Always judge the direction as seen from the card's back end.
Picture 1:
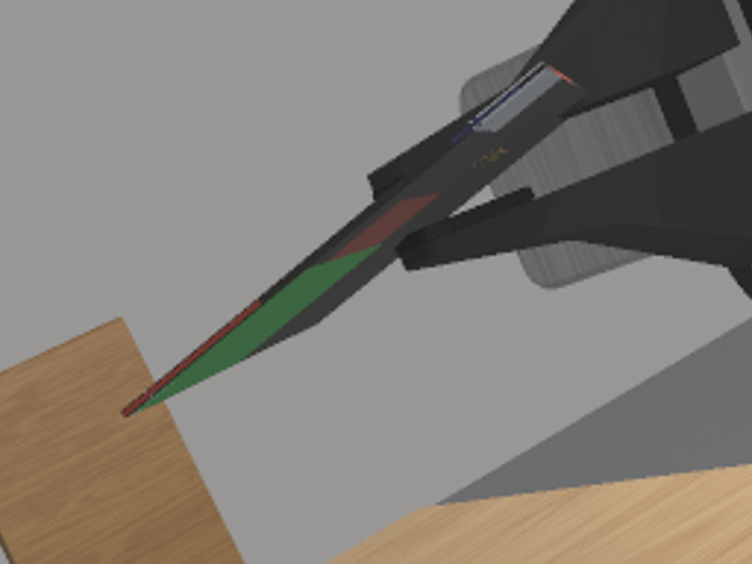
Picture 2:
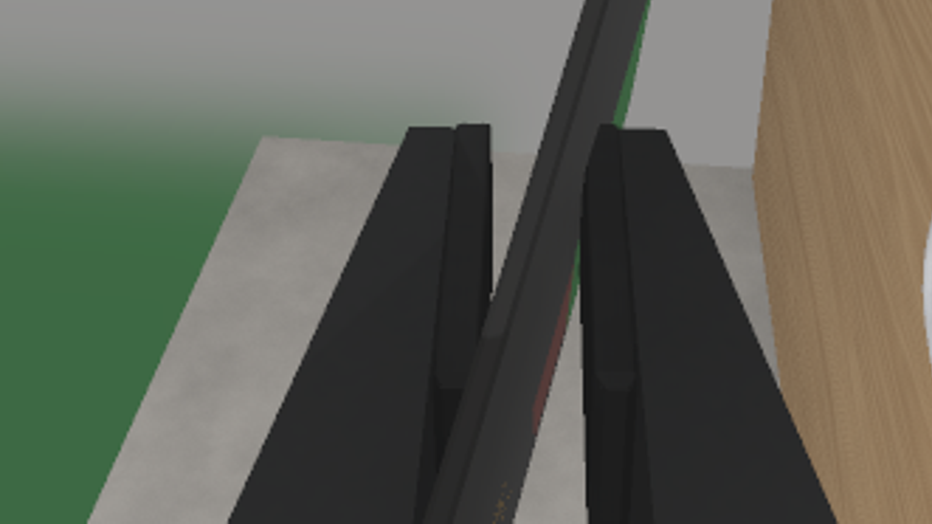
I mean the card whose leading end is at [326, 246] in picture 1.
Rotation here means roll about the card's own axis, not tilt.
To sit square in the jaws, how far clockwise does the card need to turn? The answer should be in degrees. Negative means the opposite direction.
-17
